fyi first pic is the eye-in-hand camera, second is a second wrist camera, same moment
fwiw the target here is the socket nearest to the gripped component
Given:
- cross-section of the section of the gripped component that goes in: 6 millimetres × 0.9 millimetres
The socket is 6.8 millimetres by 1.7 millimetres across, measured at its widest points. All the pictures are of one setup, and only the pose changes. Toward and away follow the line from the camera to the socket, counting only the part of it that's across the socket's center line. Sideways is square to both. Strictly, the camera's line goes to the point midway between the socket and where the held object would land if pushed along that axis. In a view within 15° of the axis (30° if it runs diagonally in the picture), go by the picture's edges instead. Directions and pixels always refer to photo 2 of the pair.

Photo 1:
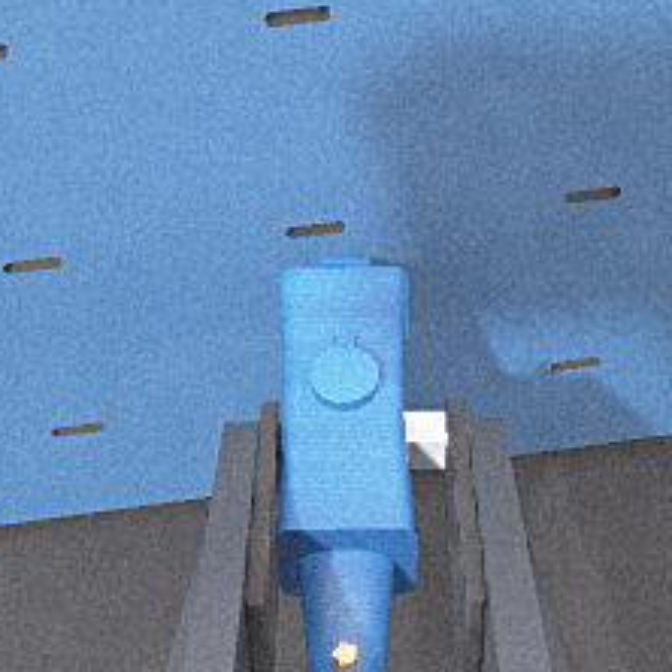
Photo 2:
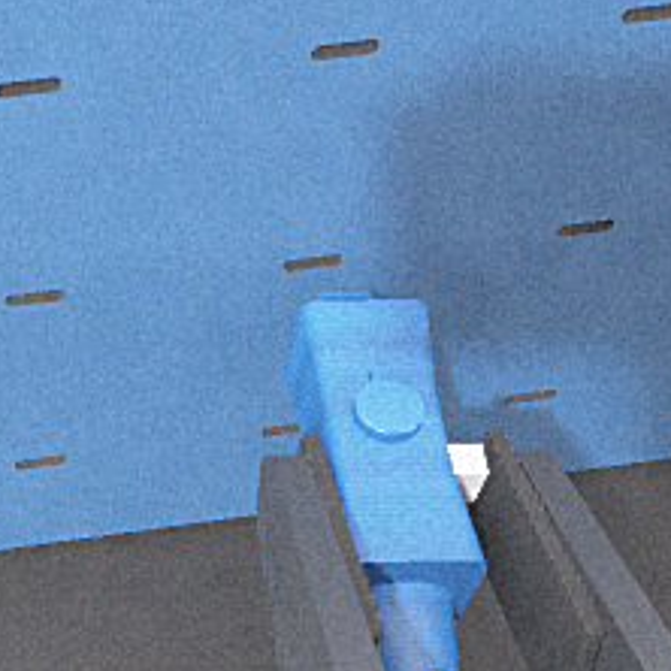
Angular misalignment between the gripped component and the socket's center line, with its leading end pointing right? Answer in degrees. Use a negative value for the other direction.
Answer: 11

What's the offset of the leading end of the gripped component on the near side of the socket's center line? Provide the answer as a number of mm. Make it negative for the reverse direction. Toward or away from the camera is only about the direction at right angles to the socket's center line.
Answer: -2.9

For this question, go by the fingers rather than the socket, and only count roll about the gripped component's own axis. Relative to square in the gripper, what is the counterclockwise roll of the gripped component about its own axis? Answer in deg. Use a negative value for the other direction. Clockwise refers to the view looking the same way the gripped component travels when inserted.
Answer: 0

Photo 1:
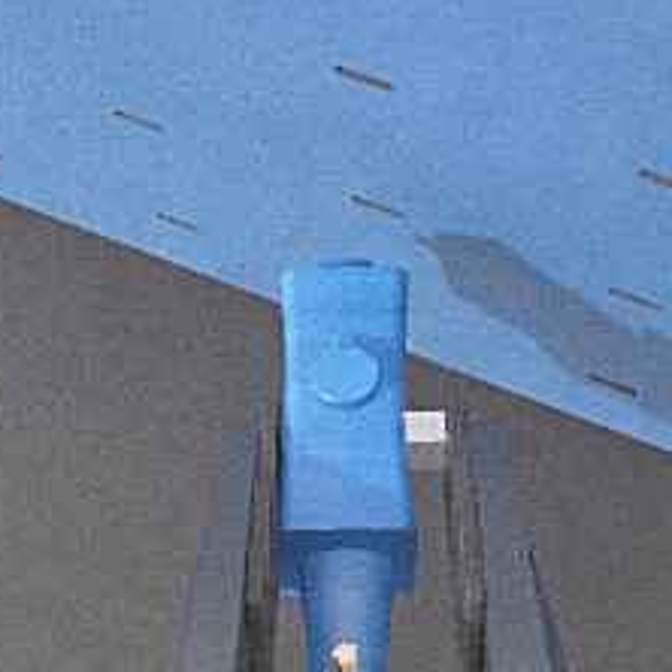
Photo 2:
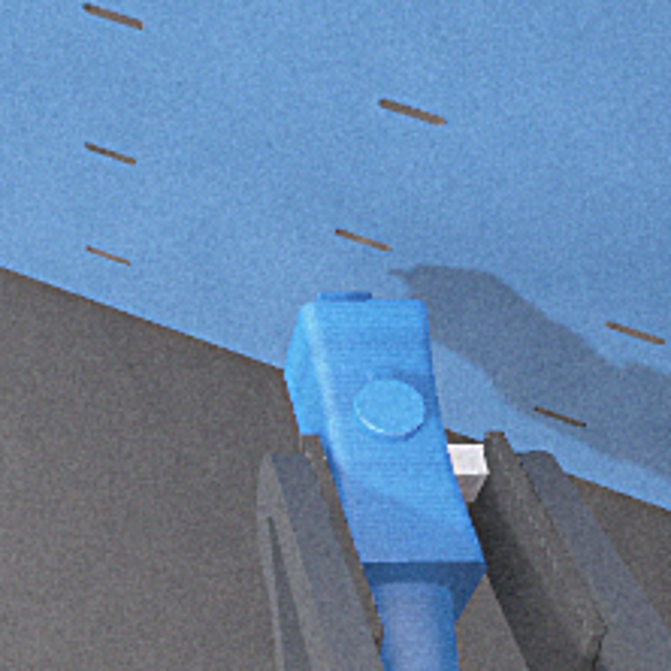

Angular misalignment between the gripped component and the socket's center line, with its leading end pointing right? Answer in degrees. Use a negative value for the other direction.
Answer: -24

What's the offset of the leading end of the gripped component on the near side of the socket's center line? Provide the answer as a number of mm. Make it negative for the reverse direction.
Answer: 4.4

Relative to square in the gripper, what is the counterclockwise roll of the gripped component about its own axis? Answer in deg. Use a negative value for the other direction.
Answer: 0

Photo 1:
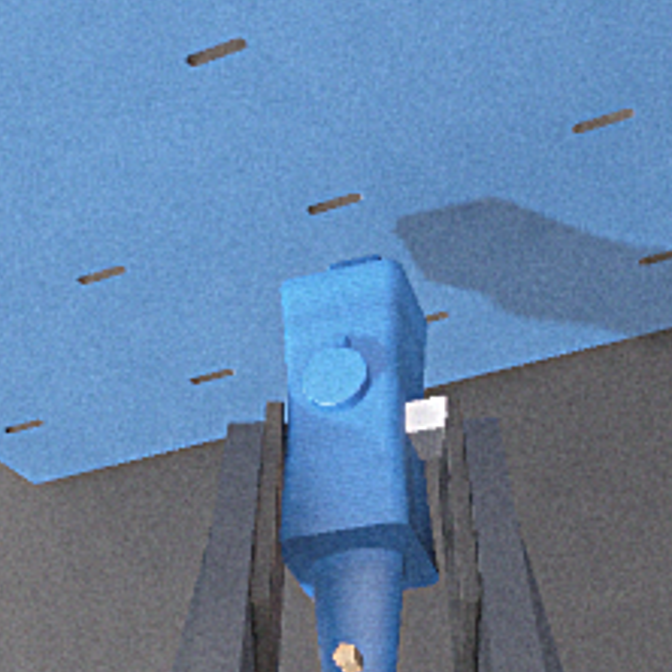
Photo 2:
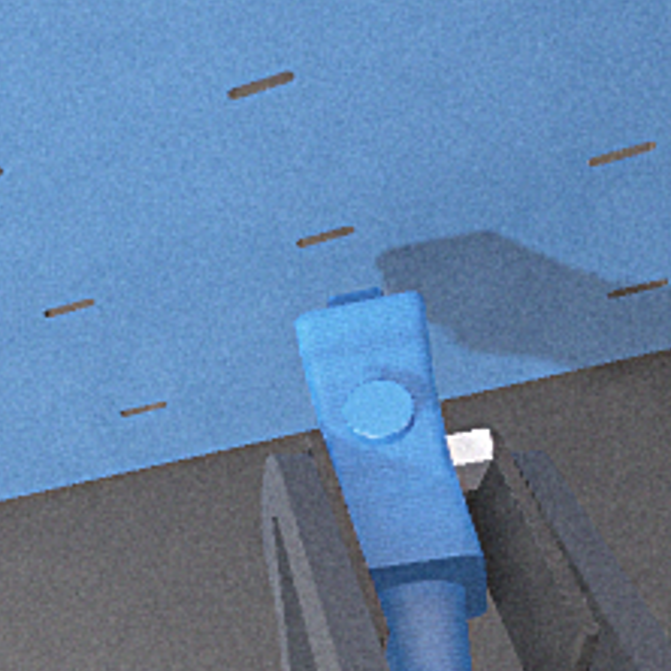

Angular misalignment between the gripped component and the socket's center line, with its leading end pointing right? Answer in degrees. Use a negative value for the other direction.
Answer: -1

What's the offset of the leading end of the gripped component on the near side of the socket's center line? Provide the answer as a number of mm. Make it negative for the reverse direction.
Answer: -0.9

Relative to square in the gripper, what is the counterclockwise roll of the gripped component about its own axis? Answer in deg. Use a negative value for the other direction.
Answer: 17
